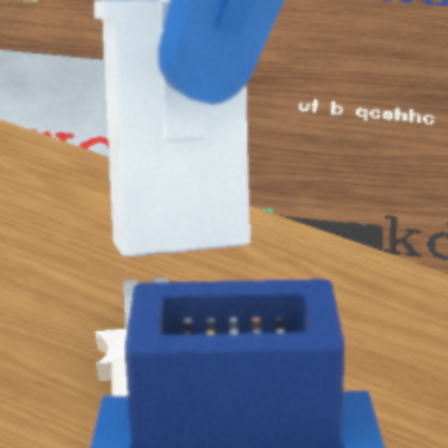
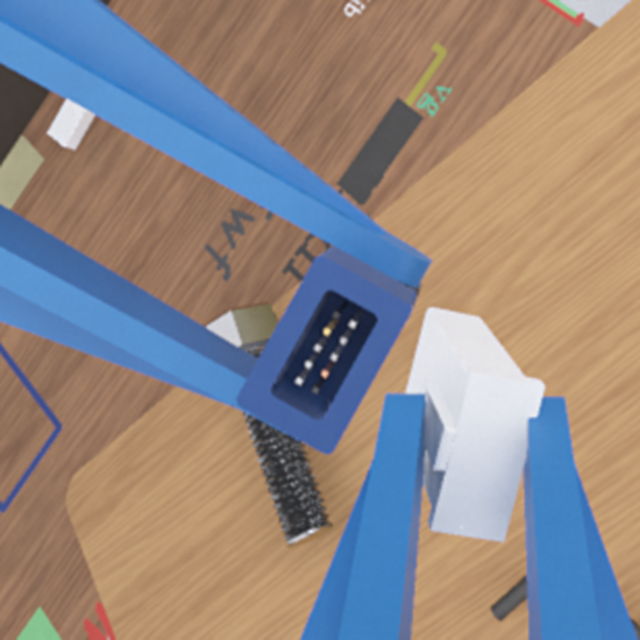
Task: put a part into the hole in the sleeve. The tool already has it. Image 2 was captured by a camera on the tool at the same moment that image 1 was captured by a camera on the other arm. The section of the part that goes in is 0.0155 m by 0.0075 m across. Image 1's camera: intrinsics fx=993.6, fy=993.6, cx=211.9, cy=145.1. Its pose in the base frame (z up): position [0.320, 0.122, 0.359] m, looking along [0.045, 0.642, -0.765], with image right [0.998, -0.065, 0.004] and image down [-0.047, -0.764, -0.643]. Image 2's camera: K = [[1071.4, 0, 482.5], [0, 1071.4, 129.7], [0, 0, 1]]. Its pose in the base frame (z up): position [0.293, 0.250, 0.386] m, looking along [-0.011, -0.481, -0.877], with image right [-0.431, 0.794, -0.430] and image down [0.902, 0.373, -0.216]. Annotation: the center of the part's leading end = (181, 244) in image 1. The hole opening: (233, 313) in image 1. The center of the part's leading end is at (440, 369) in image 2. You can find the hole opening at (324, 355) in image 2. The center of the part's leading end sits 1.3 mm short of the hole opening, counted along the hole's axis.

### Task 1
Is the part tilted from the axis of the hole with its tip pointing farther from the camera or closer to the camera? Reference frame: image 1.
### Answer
closer
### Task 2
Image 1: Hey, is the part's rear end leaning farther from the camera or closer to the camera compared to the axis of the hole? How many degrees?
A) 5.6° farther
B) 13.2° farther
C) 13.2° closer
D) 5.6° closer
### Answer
B
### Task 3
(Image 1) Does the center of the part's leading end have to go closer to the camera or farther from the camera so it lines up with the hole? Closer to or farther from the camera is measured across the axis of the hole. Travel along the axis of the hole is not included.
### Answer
closer
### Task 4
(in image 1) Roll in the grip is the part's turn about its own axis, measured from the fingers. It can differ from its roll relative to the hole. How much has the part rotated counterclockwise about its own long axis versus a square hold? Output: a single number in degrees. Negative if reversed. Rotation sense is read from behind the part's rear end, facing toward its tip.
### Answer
-13.5
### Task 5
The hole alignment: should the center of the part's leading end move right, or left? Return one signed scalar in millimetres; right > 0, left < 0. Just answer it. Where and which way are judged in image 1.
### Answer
5.7
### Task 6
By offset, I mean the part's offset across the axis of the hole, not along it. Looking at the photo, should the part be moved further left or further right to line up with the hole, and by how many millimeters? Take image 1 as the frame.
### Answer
Further right, 5.7 mm
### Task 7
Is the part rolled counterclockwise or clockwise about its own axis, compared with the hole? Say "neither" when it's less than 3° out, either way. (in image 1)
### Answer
counterclockwise
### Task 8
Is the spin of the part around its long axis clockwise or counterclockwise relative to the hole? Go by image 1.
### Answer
counterclockwise
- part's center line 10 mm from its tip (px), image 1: (177, 162)
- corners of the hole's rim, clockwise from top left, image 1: (161, 296), (304, 293), (310, 332), (157, 335)
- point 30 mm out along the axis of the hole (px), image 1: (227, 45)
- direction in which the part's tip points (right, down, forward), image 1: [0.03, 0.99, 0.14]
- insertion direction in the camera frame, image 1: [0.03, 0.93, 0.37]
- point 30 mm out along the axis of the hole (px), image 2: (281, 412)
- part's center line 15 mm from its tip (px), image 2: (462, 409)
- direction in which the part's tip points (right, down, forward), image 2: [-0.21, -0.09, 0.97]
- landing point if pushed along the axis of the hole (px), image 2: (440, 366)
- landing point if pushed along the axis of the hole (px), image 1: (181, 253)
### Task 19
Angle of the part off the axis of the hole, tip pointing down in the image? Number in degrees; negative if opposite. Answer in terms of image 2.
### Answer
-6.1
